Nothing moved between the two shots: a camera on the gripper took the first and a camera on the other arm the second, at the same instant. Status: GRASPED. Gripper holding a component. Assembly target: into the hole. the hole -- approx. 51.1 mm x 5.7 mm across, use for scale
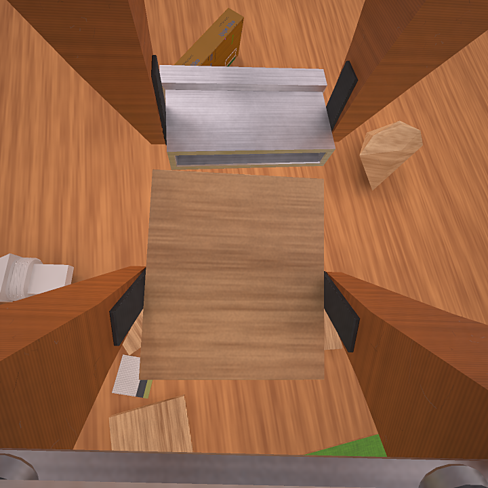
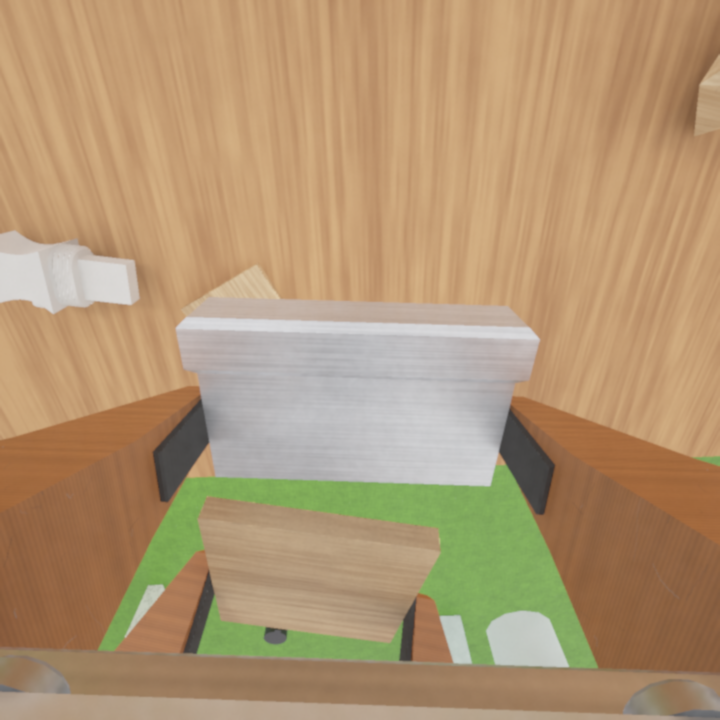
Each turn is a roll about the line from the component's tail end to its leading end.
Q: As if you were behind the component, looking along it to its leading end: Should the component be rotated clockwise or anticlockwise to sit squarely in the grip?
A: Anticlockwise
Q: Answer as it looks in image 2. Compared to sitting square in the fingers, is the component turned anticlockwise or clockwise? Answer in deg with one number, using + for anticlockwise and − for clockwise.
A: +4
